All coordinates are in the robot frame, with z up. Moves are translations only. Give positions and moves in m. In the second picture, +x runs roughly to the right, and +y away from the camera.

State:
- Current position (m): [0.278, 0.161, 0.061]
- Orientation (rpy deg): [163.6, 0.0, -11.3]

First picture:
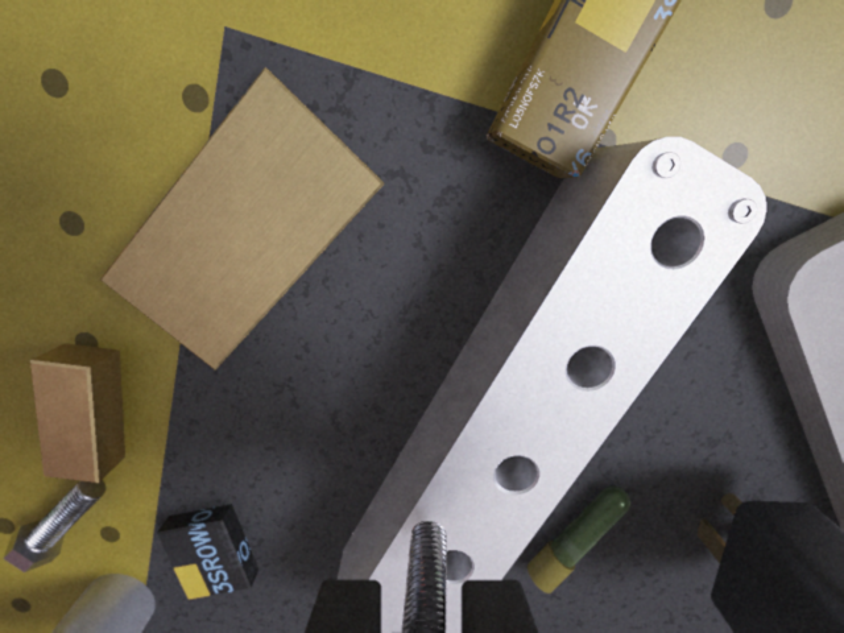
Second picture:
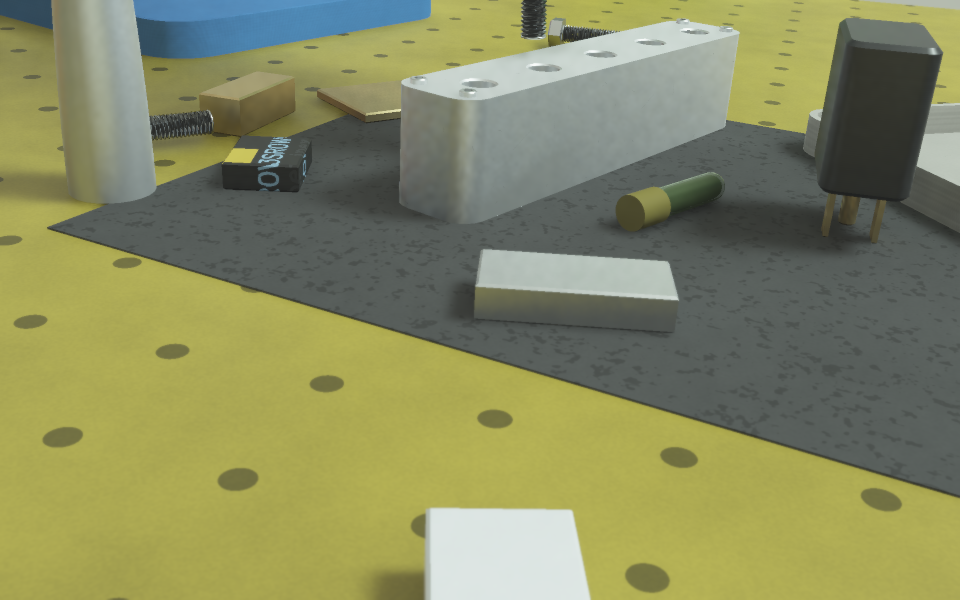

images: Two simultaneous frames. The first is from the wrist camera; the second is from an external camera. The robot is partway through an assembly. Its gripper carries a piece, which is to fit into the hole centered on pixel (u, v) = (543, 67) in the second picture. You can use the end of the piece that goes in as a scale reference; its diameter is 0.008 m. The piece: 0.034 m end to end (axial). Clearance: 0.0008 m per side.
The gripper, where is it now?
[0.278, 0.161, 0.061]
